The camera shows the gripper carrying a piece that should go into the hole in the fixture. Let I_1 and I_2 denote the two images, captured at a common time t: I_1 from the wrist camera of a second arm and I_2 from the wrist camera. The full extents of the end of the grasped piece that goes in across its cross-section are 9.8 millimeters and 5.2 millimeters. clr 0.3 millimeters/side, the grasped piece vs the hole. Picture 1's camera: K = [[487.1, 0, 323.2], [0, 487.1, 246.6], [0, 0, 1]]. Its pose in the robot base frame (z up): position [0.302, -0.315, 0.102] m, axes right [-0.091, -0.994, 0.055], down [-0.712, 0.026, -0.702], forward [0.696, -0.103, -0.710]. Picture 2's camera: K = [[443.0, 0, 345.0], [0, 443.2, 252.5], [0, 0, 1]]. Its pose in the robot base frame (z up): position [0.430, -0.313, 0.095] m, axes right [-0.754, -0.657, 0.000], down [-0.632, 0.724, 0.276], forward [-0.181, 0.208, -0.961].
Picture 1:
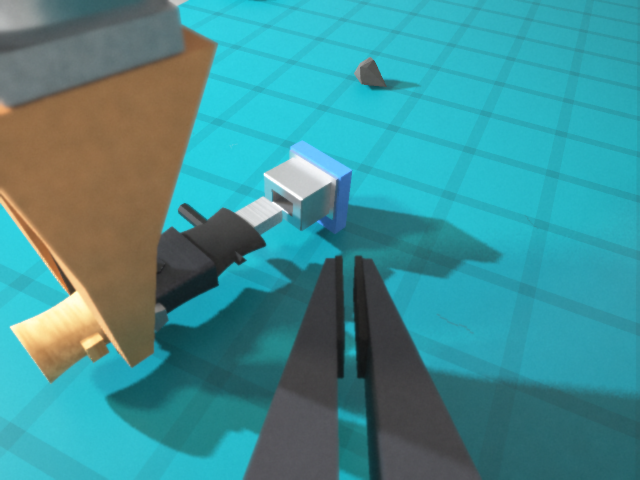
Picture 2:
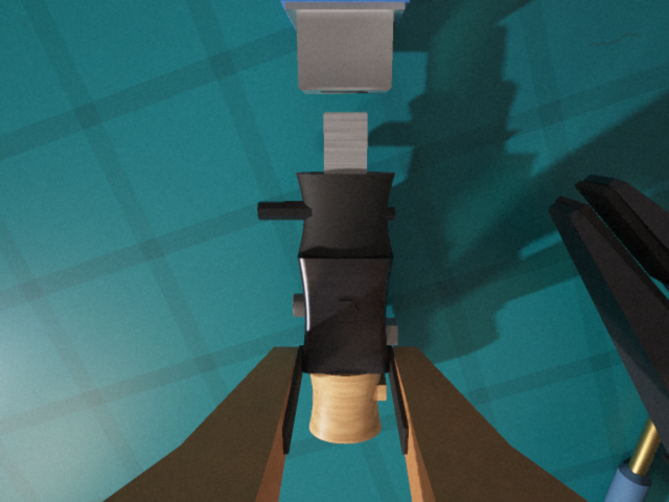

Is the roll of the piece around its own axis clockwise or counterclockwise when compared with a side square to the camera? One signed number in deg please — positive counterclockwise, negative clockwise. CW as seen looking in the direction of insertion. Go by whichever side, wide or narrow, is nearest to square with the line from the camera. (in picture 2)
0
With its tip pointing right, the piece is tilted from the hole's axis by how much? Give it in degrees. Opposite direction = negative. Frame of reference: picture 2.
0
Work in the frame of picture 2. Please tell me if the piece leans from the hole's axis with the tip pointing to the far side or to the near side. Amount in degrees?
0 degrees
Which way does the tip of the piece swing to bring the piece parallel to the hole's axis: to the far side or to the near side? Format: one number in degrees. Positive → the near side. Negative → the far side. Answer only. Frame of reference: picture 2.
0
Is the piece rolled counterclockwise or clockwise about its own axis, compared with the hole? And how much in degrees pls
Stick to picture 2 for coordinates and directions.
0 degrees
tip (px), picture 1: (273, 208)
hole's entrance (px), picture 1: (282, 202)
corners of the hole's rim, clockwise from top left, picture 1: (272, 189), (292, 203), (292, 216), (272, 202)
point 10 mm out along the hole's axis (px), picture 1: (260, 215)
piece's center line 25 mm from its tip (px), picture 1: (215, 243)
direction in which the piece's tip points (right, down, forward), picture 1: [0.69, -0.49, 0.53]
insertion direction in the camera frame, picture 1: [0.69, -0.49, 0.54]
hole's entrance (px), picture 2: (344, 92)
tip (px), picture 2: (345, 112)
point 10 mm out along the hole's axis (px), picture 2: (344, 138)
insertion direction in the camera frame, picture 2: [0.00, -0.96, -0.28]
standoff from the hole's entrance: 4.4 mm
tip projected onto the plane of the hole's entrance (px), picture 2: (345, 92)
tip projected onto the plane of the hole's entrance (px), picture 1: (282, 203)
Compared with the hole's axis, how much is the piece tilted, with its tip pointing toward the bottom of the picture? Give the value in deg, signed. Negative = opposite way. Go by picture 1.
0
